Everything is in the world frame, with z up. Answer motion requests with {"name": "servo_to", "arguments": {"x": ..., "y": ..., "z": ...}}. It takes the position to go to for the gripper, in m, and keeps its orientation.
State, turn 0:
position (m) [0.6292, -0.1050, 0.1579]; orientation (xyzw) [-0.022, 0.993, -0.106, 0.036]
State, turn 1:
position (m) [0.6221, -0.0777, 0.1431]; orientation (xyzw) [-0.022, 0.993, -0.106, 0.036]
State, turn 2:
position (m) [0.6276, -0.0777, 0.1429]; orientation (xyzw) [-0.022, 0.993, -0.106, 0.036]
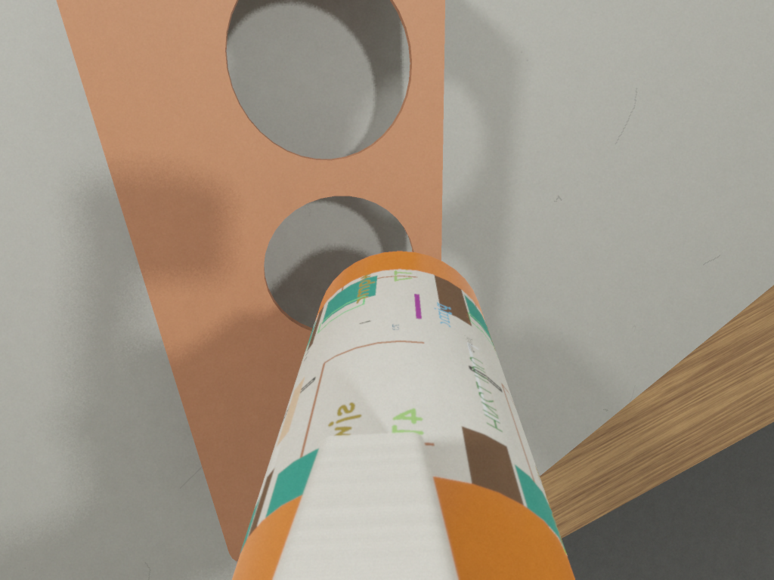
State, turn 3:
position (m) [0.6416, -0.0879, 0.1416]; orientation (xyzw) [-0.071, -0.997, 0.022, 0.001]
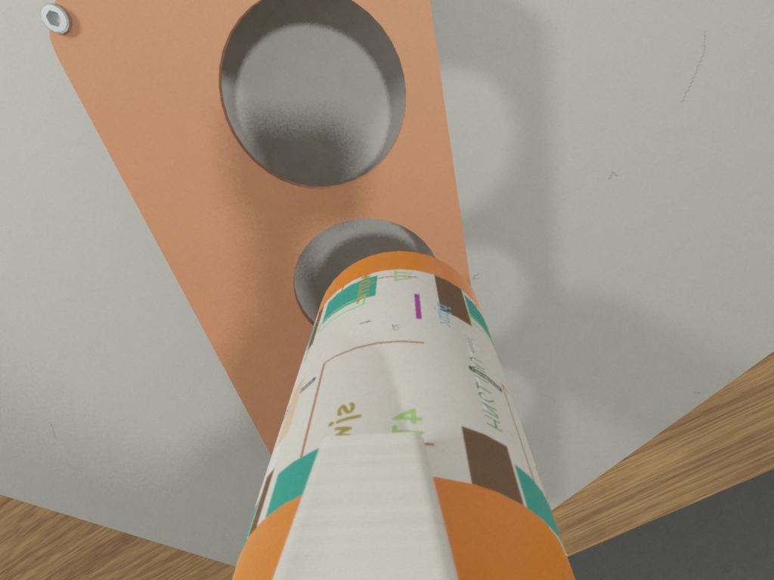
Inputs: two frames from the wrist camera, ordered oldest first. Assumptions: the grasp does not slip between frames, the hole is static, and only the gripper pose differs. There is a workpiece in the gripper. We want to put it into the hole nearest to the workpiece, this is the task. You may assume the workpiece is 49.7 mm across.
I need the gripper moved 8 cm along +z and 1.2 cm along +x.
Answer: {"name": "servo_to", "arguments": {"x": 0.6536, "y": -0.0879, "z": 0.2216}}
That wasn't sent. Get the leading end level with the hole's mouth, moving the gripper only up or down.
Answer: {"name": "servo_to", "arguments": {"x": 0.6416, "y": -0.0879, "z": 0.1143}}
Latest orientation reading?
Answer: [-0.071, -0.997, 0.022, 0.001]
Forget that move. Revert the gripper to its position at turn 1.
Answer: {"name": "servo_to", "arguments": {"x": 0.6221, "y": -0.0777, "z": 0.1431}}
